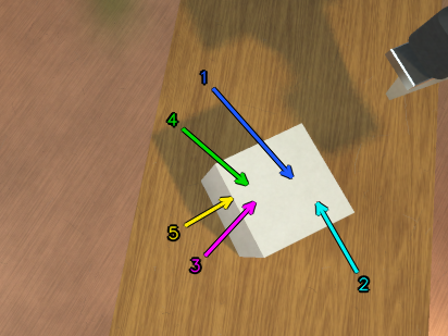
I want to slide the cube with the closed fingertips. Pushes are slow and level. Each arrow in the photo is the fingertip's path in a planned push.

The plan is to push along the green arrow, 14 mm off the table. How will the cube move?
It slides along with almost no turn.
